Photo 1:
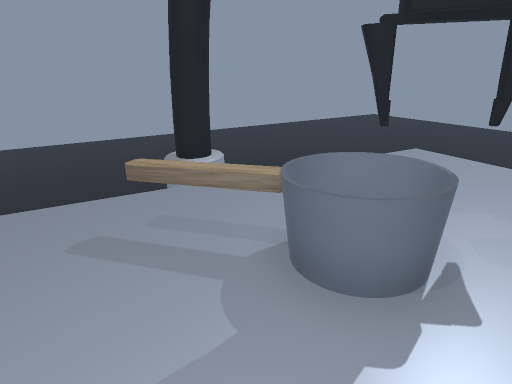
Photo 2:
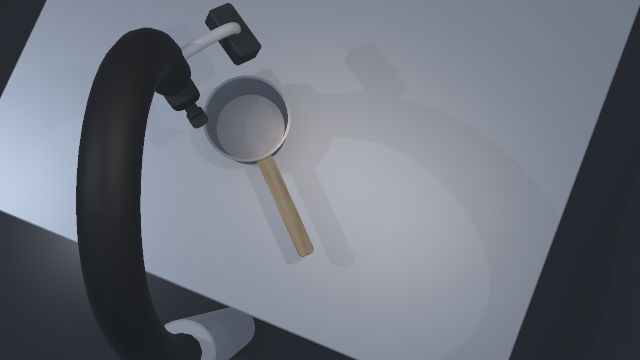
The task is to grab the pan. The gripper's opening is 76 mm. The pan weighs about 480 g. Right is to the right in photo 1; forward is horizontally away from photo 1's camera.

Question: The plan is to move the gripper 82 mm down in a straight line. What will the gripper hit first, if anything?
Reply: The pan
